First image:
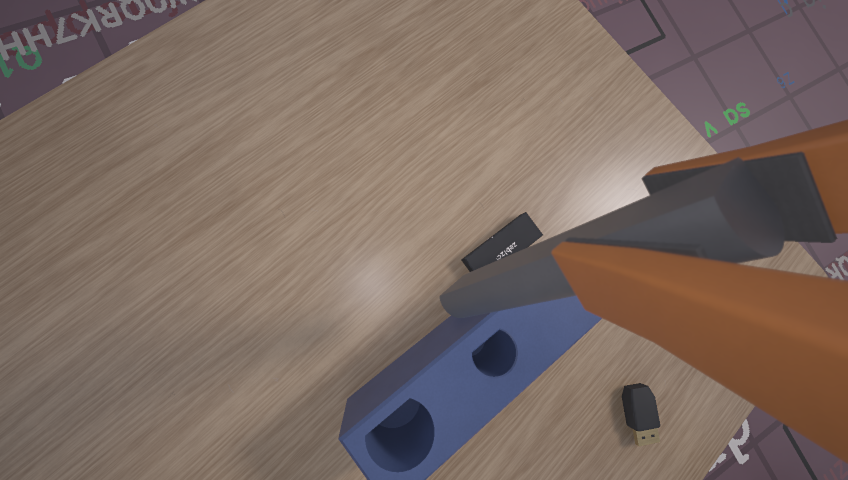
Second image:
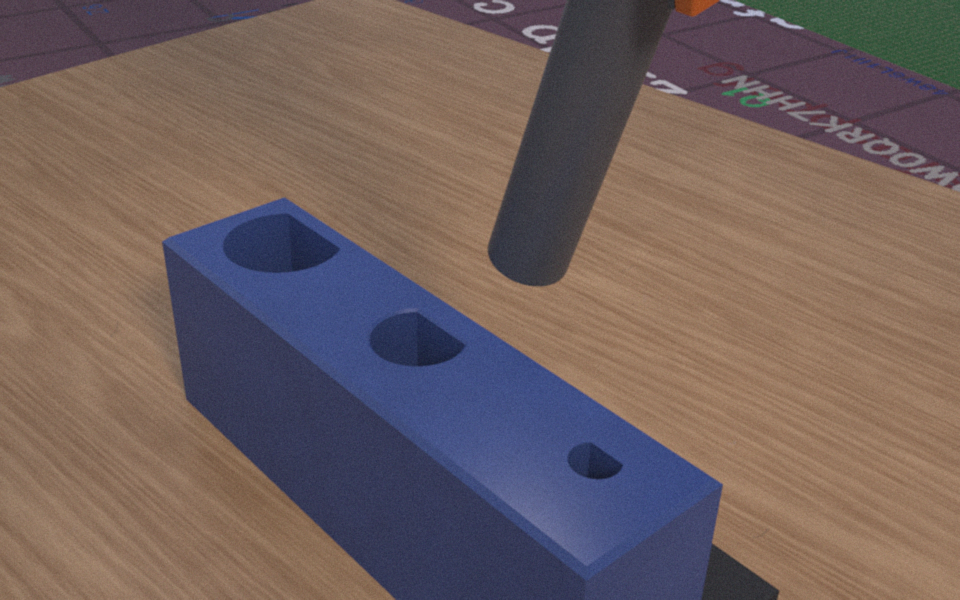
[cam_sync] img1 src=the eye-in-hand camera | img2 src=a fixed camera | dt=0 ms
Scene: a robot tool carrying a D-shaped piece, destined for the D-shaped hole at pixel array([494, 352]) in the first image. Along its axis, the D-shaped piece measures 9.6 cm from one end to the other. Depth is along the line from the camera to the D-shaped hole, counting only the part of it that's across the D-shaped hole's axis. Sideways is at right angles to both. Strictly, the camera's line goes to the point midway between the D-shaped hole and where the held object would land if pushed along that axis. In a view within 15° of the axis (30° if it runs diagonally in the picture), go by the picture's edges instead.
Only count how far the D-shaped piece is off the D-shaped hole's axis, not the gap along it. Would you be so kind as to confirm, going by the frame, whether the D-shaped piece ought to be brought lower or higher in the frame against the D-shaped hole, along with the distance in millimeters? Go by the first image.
Lower, 17.0 mm
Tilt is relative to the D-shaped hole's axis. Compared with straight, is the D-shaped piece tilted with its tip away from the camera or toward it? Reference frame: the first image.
It's tilted with its tip toward the camera.
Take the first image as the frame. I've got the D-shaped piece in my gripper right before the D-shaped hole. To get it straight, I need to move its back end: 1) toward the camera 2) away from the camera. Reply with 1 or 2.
1
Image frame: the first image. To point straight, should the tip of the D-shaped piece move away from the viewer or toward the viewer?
away
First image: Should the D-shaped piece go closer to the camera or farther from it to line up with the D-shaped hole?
Farther
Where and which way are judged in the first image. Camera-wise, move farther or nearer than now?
Farther
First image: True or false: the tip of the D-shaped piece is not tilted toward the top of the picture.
True
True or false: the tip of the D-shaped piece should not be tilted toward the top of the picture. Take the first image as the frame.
False
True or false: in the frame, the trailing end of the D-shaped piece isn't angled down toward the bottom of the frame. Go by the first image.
True
